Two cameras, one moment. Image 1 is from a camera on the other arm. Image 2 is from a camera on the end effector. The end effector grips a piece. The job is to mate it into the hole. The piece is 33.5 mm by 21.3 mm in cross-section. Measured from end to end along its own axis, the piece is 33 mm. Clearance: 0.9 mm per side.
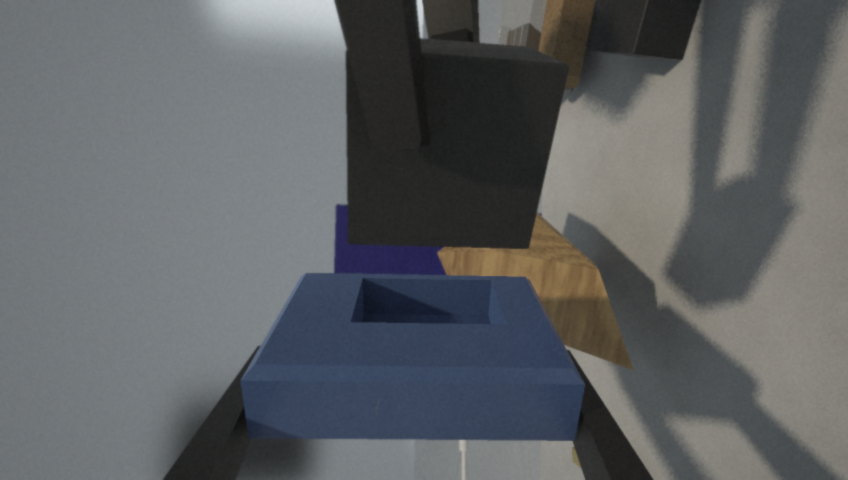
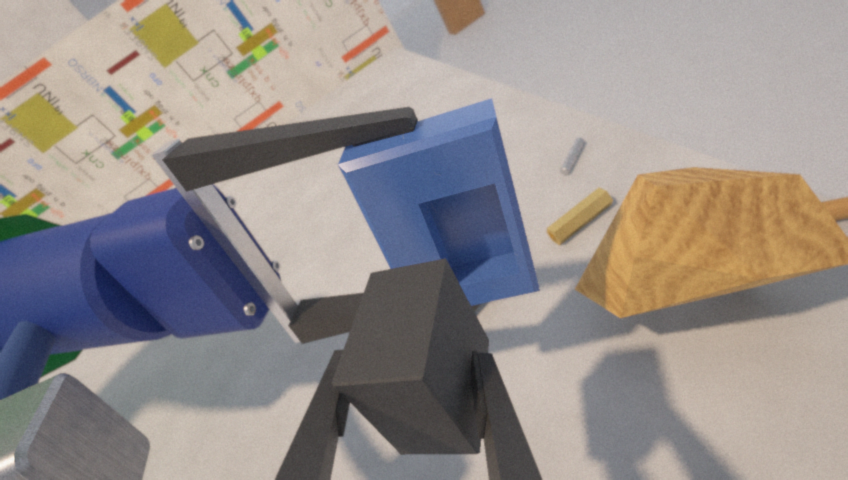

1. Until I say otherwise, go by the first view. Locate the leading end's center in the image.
(434, 221)
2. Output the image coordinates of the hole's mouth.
(428, 299)
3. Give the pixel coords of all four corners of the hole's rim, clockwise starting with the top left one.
(362, 278), (491, 280), (506, 324), (350, 322)
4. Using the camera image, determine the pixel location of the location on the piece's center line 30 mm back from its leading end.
(449, 65)
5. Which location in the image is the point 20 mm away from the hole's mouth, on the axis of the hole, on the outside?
(430, 222)
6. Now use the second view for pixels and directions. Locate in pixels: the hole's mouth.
(471, 240)
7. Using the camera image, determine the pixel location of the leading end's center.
(432, 306)
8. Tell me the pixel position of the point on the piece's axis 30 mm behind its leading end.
(412, 409)
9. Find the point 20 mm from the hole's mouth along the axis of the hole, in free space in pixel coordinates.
(475, 284)
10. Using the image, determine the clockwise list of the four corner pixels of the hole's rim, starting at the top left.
(418, 204), (494, 183), (520, 273), (452, 288)
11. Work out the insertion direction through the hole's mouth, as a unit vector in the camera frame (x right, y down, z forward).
[0.03, -0.61, 0.79]
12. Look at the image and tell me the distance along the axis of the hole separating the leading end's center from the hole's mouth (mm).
24.4 mm
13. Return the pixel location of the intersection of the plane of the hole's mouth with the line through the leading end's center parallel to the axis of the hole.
(434, 250)
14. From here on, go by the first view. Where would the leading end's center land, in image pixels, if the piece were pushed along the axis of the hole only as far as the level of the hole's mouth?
(431, 325)
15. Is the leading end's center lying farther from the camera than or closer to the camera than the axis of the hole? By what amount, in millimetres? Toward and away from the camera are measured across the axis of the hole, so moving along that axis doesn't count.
closer, 12.3 mm
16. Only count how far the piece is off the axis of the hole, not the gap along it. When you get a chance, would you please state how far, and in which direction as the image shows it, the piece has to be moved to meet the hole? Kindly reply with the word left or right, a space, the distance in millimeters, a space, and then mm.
left 0.9 mm
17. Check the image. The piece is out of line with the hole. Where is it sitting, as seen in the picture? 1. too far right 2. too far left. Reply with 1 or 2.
1
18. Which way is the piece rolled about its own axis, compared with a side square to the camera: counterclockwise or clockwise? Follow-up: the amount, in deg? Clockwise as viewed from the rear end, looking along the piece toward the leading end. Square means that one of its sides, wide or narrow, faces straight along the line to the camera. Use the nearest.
counterclockwise, 8.1 deg
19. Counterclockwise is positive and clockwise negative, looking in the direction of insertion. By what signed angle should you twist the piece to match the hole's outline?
-4.3°
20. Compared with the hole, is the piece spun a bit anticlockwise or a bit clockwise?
anticlockwise
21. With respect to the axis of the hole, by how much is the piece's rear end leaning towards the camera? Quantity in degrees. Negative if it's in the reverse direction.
9.0
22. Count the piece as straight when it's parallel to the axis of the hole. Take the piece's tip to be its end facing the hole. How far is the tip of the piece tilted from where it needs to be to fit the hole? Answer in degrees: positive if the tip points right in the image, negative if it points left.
-3.2°
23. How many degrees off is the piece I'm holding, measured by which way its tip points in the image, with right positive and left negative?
-3.2°
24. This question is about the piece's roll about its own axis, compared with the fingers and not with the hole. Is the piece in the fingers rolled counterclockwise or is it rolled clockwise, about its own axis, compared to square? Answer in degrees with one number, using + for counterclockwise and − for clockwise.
25.6
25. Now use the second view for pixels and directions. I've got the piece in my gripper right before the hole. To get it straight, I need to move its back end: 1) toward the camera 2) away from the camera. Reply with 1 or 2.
1
